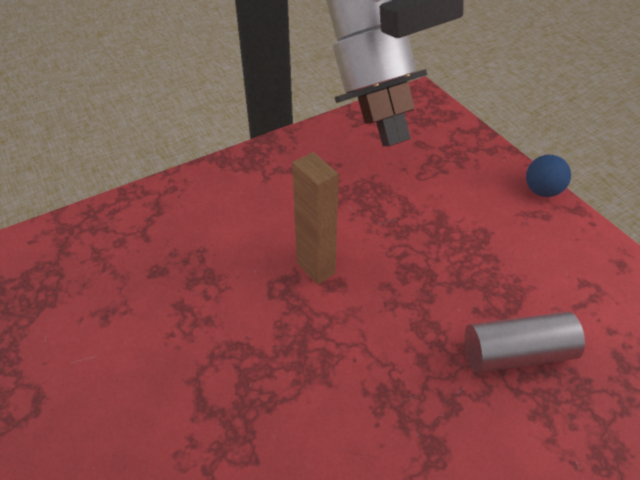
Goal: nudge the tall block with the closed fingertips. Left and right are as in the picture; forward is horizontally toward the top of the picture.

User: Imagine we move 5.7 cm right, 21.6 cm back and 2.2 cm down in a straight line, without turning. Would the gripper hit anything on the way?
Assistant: Yes.
